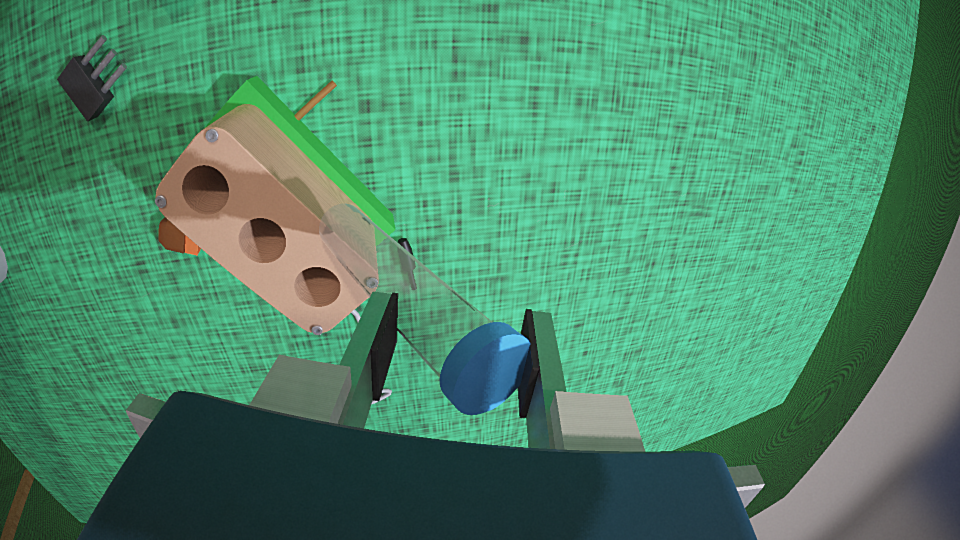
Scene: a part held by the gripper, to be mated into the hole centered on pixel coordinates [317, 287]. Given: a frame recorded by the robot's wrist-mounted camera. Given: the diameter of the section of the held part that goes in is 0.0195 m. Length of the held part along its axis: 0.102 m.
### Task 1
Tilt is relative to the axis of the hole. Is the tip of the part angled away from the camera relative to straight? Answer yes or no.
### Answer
yes
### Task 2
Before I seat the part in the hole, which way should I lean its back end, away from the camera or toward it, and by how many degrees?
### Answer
Away from the camera, by 6 degrees.
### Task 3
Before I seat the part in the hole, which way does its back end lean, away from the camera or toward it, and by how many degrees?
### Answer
Toward the camera, by 6 degrees.
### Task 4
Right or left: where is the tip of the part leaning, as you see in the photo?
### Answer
left
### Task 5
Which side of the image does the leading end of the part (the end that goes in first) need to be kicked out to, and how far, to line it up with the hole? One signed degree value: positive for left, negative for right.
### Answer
-21°
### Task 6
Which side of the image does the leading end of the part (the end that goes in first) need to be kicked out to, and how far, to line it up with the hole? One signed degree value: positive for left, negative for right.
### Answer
-21°
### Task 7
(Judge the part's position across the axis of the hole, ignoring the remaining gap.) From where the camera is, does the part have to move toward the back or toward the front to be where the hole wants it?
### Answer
back
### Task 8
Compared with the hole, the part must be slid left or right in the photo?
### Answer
Left
